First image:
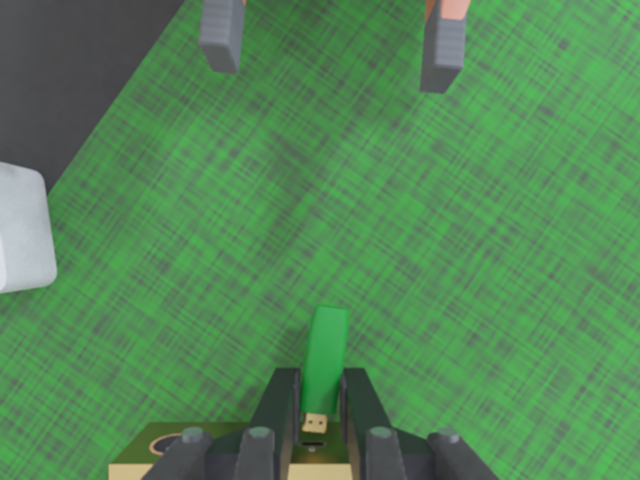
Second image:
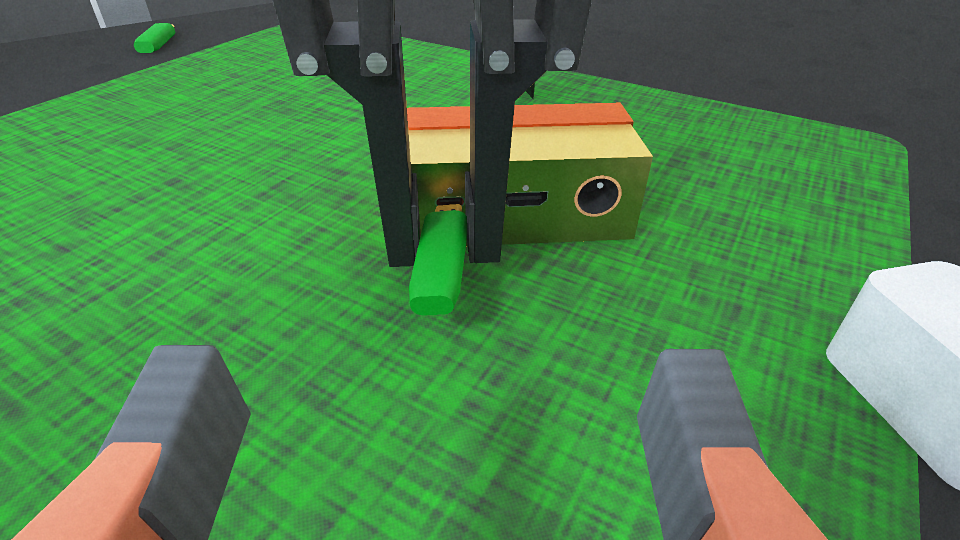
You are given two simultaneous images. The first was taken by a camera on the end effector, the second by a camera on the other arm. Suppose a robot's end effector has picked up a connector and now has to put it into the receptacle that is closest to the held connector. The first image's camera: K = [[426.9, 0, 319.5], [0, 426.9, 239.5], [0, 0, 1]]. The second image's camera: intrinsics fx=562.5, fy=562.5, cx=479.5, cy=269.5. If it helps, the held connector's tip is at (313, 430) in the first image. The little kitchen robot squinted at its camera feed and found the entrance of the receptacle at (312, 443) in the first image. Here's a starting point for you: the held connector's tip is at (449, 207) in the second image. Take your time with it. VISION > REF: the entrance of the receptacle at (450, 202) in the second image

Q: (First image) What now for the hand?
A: Swing the connector's rear end 9° left and 3° to the near side, pivoting on its tip. Twist it 8° clockwise, as seen from its rear end. Move the connector 0.5 mm left and 1.1 mm to the far side. Then push it straight in.
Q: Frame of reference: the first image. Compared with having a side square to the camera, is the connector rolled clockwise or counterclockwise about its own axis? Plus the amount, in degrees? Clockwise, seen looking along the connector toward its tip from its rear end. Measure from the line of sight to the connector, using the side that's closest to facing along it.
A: 11° counterclockwise
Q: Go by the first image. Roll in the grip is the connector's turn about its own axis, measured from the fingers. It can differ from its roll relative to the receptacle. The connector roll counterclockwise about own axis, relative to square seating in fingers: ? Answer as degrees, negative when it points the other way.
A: 9
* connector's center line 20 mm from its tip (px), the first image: (322, 373)
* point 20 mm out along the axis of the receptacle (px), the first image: (312, 386)
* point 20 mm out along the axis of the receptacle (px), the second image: (453, 238)
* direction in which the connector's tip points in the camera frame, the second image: [0.06, -0.66, 0.74]
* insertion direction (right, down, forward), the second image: [-0.09, -0.63, 0.77]
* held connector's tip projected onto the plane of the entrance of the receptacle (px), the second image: (448, 199)
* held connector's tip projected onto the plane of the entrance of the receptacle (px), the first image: (313, 445)
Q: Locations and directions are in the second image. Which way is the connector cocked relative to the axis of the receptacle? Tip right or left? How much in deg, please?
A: 9° right
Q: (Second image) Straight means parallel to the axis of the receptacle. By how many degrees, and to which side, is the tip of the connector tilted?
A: 9° to the right
